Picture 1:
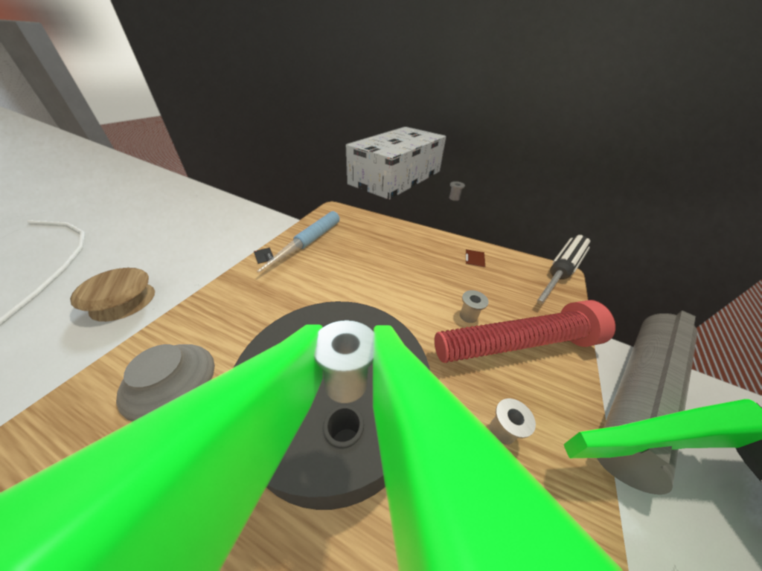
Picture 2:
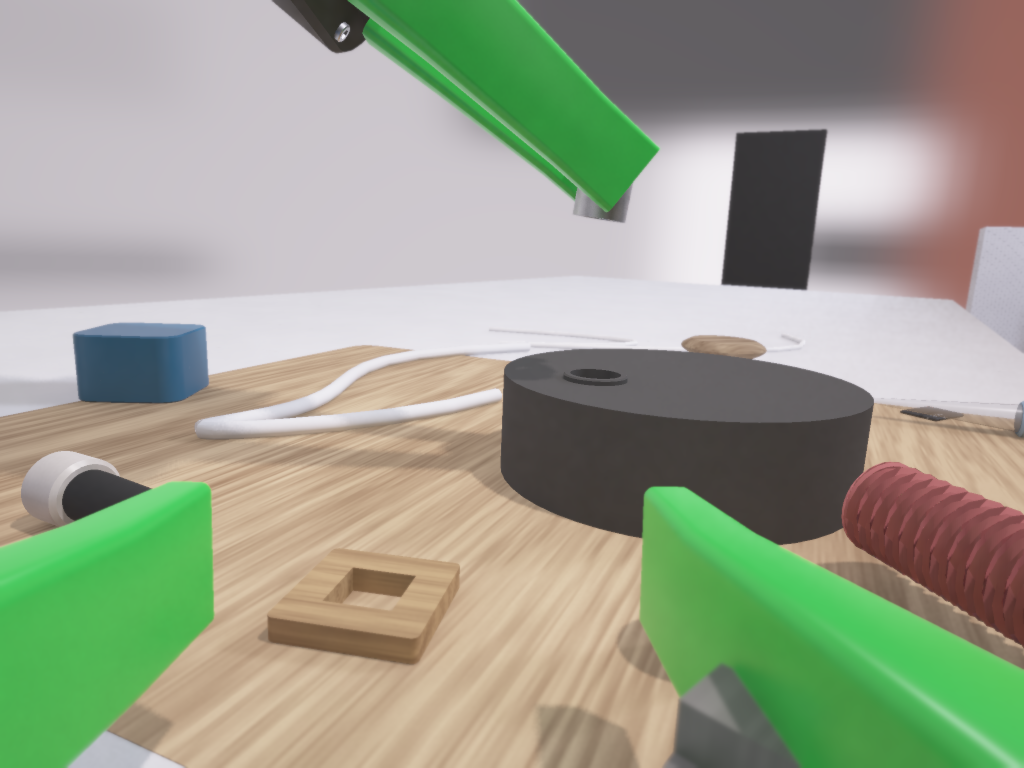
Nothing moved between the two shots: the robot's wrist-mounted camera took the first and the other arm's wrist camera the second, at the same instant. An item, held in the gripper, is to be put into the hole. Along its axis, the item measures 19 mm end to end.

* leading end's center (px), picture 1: (346, 383)
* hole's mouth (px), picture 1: (343, 424)
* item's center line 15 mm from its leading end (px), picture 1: (345, 352)
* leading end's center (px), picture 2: (598, 218)
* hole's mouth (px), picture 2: (595, 373)
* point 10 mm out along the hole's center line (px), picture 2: (597, 337)
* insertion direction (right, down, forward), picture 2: [-0.04, 0.98, 0.21]
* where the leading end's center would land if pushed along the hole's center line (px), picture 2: (588, 375)
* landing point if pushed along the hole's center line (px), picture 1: (350, 430)
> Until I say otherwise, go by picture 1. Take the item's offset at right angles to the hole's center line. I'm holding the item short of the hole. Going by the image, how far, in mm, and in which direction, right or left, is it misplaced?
2 mm, right
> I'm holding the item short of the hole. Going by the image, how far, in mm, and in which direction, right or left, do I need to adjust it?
2 mm, left
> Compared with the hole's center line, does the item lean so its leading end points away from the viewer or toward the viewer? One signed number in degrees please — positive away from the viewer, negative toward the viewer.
-7
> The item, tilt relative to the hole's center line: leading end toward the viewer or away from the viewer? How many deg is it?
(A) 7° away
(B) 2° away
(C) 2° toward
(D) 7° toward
D
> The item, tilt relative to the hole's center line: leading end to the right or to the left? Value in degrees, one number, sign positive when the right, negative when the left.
-3
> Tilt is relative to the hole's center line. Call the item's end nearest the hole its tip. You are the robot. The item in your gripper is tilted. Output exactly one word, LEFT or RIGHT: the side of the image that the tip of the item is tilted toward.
LEFT
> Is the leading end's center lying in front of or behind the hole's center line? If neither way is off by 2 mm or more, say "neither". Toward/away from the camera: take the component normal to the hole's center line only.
in front
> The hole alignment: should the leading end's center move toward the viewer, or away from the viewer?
away
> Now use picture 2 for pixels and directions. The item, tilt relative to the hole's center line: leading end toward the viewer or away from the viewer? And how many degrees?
0°
